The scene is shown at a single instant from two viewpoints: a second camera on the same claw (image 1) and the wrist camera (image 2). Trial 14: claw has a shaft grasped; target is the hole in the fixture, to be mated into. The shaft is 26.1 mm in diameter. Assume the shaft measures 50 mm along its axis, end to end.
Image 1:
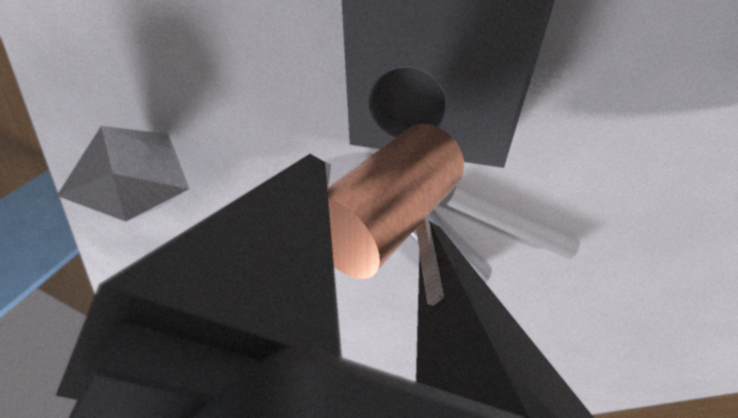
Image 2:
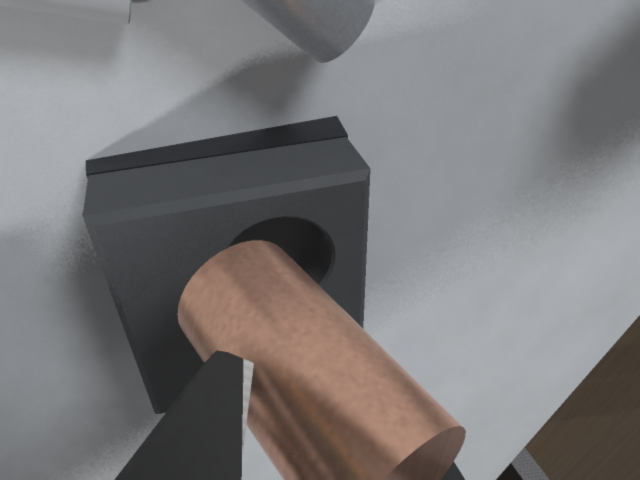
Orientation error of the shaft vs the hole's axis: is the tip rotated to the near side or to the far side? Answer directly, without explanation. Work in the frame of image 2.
Near side

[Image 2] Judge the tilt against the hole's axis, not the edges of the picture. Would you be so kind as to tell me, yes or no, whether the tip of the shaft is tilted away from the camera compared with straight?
No

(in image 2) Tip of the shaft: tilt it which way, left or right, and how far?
20° to the right

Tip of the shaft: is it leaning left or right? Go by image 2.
Left.

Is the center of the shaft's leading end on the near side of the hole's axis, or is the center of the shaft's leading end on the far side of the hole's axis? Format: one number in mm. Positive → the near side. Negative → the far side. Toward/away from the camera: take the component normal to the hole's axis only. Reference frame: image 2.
11
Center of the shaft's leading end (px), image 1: [429, 159]
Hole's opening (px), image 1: [406, 105]
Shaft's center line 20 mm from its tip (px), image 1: [398, 186]
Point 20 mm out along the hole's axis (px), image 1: [395, 134]
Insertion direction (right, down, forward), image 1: [0.27, -0.67, 0.69]
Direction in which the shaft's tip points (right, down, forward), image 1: [0.59, -0.52, 0.63]
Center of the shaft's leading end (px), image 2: [237, 293]
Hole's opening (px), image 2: [279, 266]
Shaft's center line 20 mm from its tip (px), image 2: [291, 358]
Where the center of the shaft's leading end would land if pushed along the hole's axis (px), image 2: [225, 244]
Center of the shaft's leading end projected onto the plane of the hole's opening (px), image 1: [436, 133]

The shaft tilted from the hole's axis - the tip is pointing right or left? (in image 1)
Right

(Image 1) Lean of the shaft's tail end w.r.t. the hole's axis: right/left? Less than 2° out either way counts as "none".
Left

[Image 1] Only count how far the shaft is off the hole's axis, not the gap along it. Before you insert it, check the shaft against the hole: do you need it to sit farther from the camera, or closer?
Closer

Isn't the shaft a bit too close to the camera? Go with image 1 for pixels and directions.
No
